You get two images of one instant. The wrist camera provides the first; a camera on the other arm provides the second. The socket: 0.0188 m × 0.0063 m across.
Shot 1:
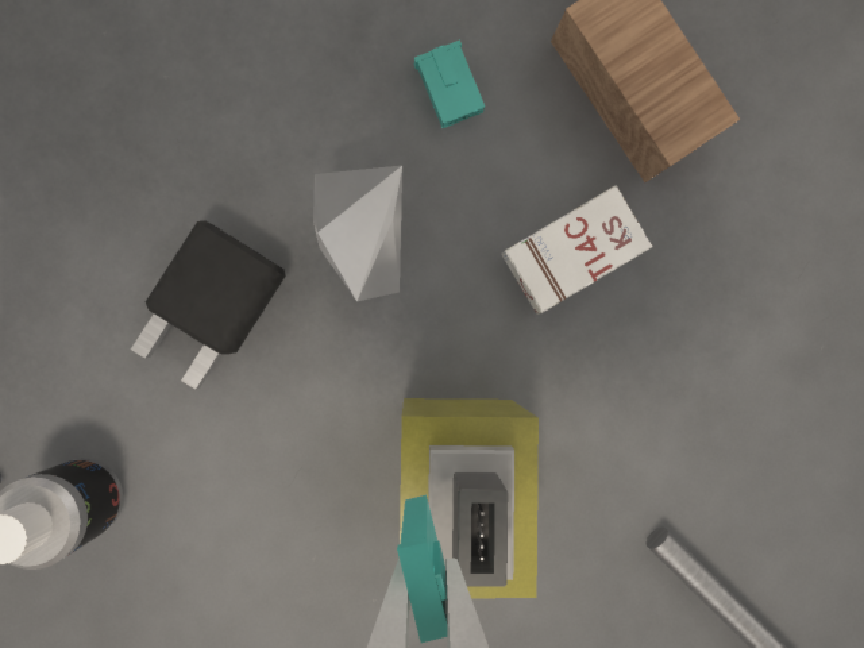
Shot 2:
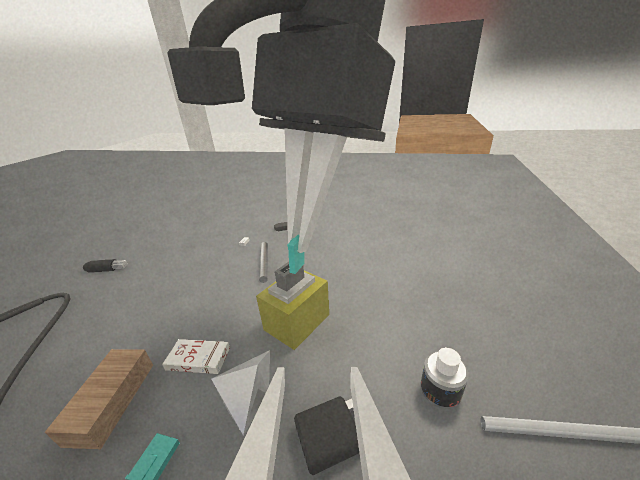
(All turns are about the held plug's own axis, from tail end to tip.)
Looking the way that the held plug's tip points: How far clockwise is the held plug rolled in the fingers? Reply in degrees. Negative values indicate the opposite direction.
-14
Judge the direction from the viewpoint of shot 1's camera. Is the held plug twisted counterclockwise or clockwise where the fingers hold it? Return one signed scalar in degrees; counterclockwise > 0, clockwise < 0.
14
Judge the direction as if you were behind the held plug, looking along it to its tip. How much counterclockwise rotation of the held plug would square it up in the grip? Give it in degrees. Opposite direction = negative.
-14
